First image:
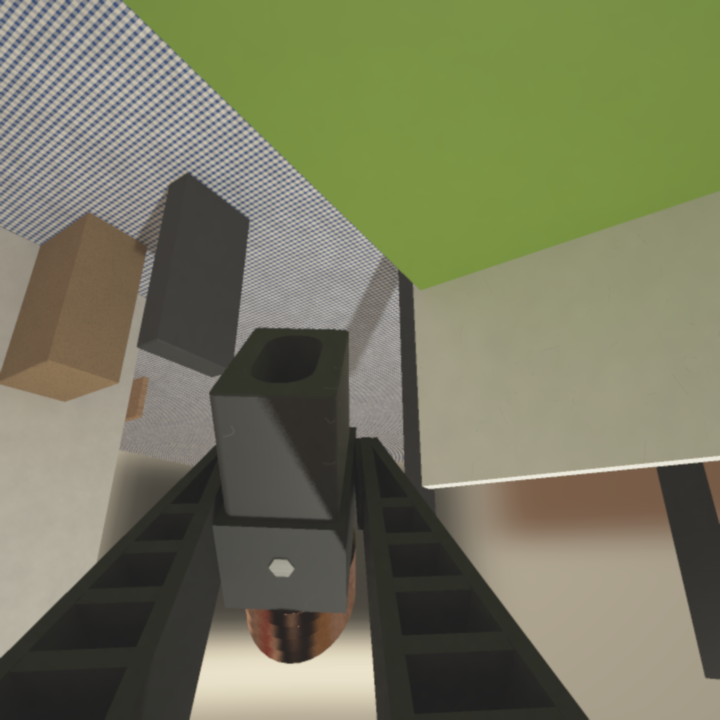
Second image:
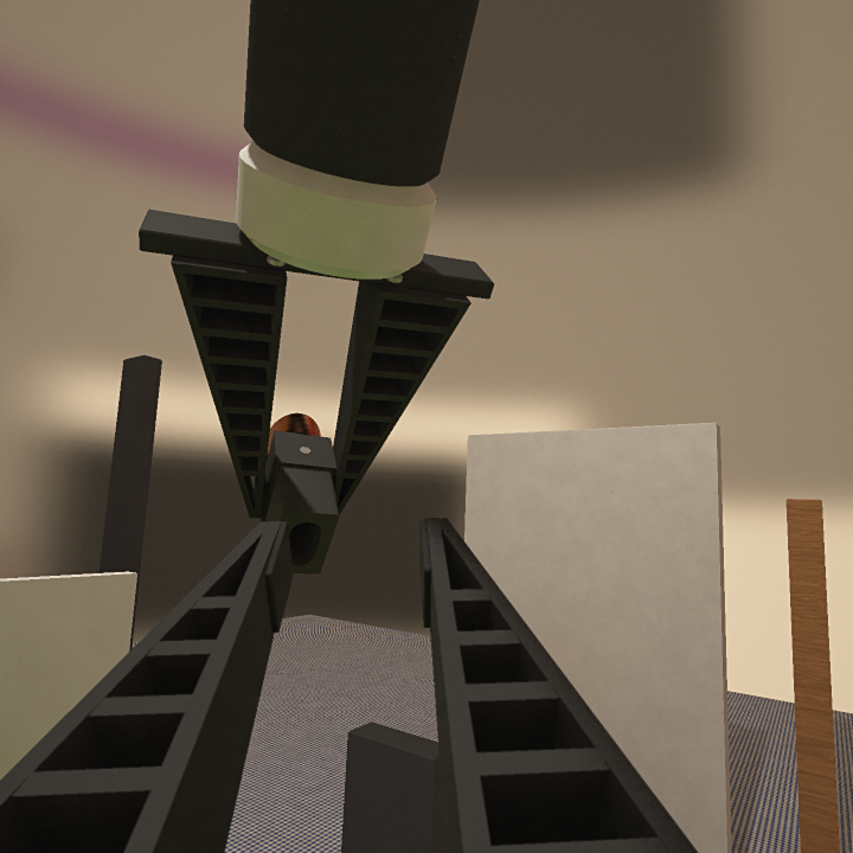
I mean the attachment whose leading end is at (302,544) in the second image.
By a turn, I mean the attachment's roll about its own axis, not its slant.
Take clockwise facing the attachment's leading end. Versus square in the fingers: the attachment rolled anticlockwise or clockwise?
Clockwise
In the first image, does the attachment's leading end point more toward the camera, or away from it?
Toward
